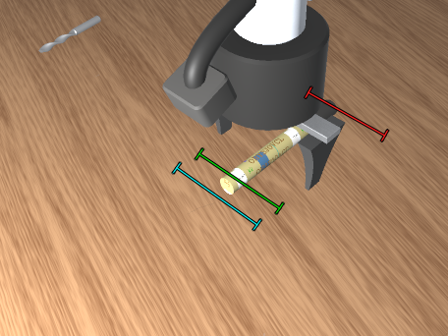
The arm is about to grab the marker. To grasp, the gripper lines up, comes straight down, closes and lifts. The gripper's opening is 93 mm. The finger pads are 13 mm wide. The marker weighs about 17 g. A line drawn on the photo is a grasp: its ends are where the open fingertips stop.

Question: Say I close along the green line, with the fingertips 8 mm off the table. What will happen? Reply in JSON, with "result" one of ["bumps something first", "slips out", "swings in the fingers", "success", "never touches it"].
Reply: {"result": "success"}
